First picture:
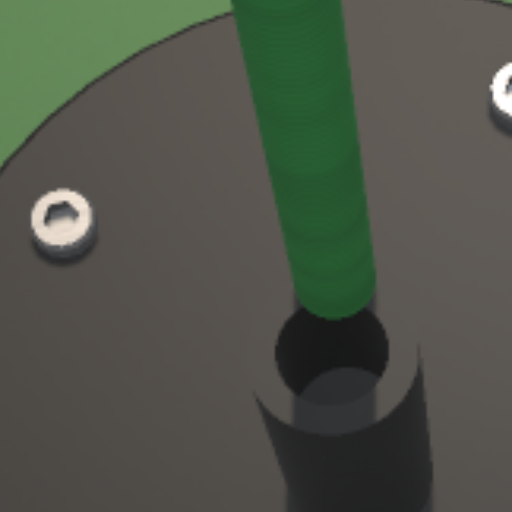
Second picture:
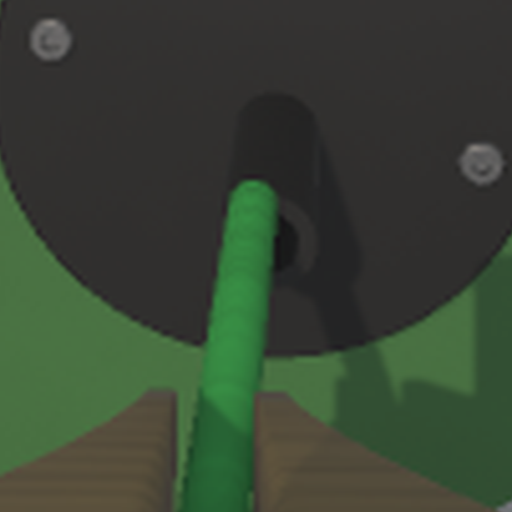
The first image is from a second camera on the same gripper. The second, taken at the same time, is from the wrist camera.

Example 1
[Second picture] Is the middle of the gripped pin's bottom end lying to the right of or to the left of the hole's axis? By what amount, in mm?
1.8 mm left
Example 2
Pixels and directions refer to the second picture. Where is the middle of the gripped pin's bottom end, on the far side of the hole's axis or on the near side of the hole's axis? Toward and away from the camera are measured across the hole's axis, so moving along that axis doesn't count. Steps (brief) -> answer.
The second picture: tip at (253, 204), hole at (266, 242)
The first picture: tip at (335, 280), hole at (331, 351)
Let g be the gap along the axis, d the offset away from the second picture's camera, and s the offset to the right in the second picture
s ≈ -1.8 mm
In the second picture it looks -3.7 mm out along the axis: 0.48 g + 0.88 d + 0.01 s = -3.7
In the first picture it looks 4.3 mm out along the axis: 0.35 g - 0.75 d - 0.56 s = 4.3
Solving: g = 0.2 mm, d = -4.3 mm
So: Near side
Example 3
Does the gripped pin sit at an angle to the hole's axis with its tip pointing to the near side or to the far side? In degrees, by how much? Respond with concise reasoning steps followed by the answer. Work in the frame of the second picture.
Tip at (253, 204)
30 mm back along its center line: (232, 366)
If it were straight, that would be at (233, 375)
The difference has a component of 9.0 px to the near side
At about 10.9 px/mm, that's 9.0 / 10.9 = 0.8 mm
Its back end leans asin(0.8 / 30) = 2° that way, so its tip points to the far side
So: 2 degrees to the far side
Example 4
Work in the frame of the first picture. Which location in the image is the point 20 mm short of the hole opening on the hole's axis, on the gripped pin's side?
(302, 222)
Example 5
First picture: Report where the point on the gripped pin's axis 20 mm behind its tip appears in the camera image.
(309, 130)
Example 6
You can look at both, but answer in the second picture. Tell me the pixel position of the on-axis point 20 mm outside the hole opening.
(256, 353)
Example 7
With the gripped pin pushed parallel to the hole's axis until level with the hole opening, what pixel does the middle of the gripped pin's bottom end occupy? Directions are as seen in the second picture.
(253, 203)
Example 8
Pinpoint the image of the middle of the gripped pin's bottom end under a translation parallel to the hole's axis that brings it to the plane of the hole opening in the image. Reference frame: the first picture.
(335, 281)
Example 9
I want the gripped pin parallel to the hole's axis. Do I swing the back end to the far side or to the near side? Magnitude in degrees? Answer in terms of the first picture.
1 degree to the near side
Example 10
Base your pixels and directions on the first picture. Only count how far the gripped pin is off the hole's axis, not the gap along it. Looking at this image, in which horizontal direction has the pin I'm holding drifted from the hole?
To the right.
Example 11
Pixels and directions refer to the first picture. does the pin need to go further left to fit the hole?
yes
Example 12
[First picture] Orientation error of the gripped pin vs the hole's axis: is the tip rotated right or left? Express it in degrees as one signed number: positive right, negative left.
-1
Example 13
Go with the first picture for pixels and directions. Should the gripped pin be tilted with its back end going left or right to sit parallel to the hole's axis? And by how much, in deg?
1 degree left
